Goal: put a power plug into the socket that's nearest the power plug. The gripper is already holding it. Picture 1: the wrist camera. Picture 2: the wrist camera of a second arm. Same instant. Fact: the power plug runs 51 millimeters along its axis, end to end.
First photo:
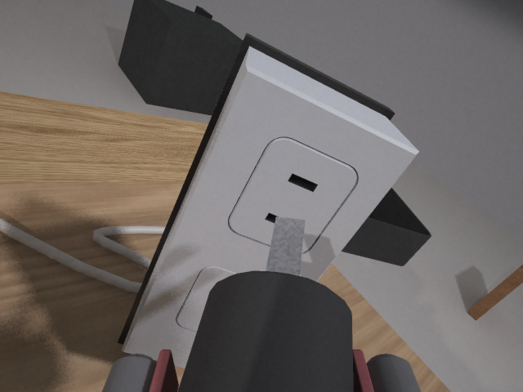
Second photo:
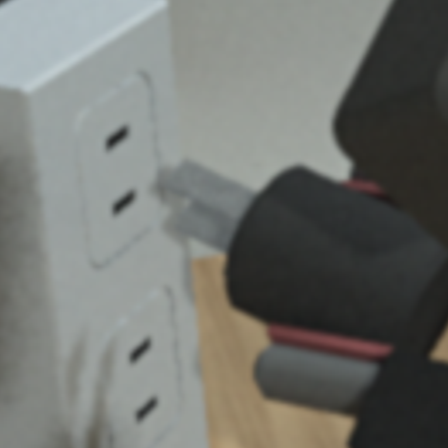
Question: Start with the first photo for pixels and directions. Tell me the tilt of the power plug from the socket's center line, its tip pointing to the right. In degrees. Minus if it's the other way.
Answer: 11
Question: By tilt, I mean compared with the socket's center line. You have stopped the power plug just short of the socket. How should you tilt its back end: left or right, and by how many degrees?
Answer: Right, 11°
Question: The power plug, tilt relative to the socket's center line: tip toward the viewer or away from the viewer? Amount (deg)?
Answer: 10° toward
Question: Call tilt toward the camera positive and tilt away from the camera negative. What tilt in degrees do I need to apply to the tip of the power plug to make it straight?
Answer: -10°
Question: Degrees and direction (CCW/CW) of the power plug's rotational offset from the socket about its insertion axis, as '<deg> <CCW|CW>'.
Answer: 26 CCW
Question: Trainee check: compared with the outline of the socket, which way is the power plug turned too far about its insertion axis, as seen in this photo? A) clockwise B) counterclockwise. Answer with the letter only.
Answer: B
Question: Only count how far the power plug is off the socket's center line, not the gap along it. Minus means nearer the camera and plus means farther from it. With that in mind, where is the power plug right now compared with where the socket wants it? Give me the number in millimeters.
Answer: +2 mm
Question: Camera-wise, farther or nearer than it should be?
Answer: Farther
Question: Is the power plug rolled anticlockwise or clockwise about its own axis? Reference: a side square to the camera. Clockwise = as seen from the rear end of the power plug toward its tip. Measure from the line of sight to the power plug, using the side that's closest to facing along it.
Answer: anticlockwise
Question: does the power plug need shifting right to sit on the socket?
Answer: yes
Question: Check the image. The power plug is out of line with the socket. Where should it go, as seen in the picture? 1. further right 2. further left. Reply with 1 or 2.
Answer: 1
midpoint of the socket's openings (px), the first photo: (290, 202)
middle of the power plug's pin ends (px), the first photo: (289, 238)
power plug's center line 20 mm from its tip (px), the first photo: (277, 319)
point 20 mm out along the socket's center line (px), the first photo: (297, 255)
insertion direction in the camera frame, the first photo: [0.00, -0.52, 0.85]
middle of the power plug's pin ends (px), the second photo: (178, 193)
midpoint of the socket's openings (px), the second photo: (120, 170)
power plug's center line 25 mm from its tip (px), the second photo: (299, 251)
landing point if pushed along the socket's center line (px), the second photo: (123, 183)
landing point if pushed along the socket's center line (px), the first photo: (286, 211)
